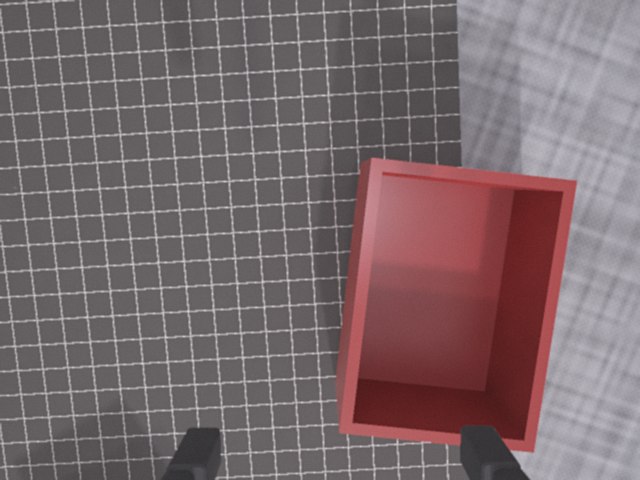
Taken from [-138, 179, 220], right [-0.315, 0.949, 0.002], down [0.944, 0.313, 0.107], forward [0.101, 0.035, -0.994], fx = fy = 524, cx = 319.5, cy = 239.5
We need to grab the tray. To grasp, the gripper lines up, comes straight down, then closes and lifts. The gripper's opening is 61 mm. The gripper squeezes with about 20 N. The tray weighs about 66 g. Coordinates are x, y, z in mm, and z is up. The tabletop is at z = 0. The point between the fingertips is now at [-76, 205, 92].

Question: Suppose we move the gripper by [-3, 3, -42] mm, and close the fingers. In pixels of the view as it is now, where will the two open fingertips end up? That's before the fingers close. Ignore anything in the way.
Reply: [256, 378] and [437, 376]

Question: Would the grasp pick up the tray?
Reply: No

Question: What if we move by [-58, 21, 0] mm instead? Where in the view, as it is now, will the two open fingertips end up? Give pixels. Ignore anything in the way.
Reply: [373, 259] and [621, 257]

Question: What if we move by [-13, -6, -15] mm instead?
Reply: [226, 369] and [443, 368]

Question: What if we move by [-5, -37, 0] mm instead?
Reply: [88, 383] and [329, 381]
